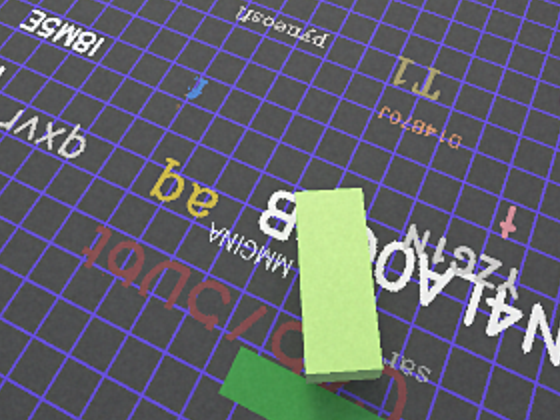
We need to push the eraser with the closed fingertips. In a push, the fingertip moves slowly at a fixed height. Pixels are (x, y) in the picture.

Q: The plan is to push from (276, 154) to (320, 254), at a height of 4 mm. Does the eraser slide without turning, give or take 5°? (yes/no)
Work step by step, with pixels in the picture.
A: In the picture, it goes mostly down.
The center of mass is at (335, 280).
The push's line passes through the center of mass.
Pushing down, through the center of mass, slides it with almost no turn.
Answer: yes
